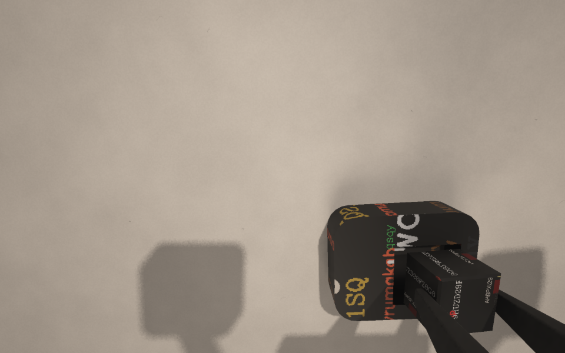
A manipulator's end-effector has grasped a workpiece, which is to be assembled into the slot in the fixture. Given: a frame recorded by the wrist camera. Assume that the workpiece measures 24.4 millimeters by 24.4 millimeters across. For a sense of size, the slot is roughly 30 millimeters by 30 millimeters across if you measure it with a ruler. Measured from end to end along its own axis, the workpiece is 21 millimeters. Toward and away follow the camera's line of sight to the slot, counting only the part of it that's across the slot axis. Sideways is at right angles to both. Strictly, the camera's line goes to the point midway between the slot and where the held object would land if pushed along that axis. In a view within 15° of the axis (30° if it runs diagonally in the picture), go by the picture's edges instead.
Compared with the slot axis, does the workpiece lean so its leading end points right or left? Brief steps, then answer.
Leading end at (430, 275)
20 mm back along its center line: (465, 304)
If it were straight, that would be at (459, 305)
The difference has a component of 4.3 px right
At about 2.72 px/mm, that's 4.3 / 2.72 = 1.6 mm
Its back end leans asin(1.6 / 20) = 5° that way, so its leading end points left
Final answer: Left
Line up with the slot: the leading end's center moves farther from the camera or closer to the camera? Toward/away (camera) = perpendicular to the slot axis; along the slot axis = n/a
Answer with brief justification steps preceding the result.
Leading end at (430, 275), slot at (426, 275)
Gap along the axis ≈ 4.1 mm
Pushed straight in, it lands at (425, 270)
Its miss has a component of 4.5 px closer to the camera
Scale that way ≈ 1.94 px/mm
Offset = 4.5 / 1.94 = 2.3 mm
Final answer: Farther
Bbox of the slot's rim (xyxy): [392, 243, 461, 305]
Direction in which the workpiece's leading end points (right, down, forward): [-0.10, -0.19, 0.98]
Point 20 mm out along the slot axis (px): (453, 304)
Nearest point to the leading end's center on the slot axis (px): (430, 280)
